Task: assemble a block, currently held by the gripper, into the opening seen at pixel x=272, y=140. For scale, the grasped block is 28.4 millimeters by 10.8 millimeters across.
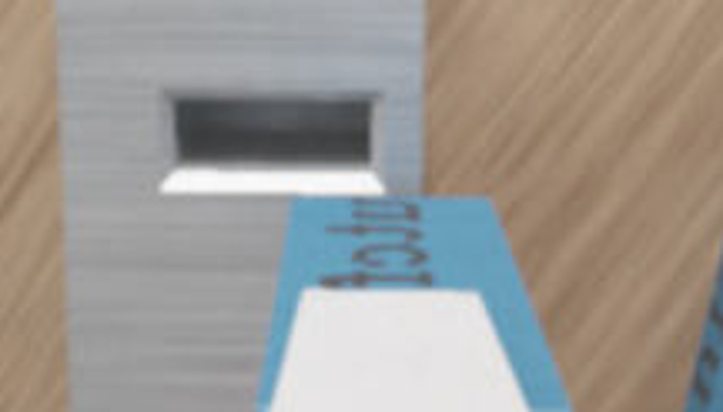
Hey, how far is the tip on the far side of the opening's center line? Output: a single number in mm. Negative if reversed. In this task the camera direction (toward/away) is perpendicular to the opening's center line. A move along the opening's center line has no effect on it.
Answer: +11.8

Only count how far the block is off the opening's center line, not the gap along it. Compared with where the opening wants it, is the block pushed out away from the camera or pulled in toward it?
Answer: Pushed out

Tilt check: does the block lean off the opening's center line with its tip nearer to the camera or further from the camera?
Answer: Further

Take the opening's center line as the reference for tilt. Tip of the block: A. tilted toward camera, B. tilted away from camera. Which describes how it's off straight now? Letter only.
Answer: B

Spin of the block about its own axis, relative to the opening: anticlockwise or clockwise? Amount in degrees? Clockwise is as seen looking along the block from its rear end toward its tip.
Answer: 0 degrees

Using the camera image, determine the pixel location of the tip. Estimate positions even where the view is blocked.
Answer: x=390, y=232

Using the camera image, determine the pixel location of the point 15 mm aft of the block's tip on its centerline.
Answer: x=394, y=266

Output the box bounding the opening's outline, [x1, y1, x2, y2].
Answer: [172, 102, 371, 179]

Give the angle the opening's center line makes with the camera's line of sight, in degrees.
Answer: 18 degrees

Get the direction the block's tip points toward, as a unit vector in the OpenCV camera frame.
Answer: [0.02, -0.09, 1.00]

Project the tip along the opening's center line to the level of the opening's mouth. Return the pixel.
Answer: x=390, y=225
